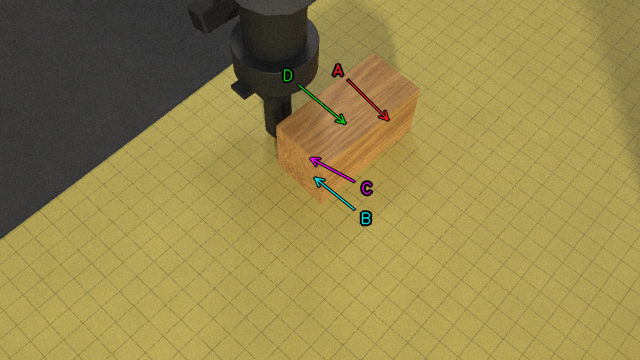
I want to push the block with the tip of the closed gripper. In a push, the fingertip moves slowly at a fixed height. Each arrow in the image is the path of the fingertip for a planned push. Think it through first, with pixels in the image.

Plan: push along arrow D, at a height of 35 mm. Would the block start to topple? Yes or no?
Center of mass: [347, 127]
Path: [298, 84] to [344, 123]
The push is 35 mm up, and the edge of the base is 31 mm past the center of mass.
Tipping takes table friction over about 0.9, and most tables have less.
Answer: No
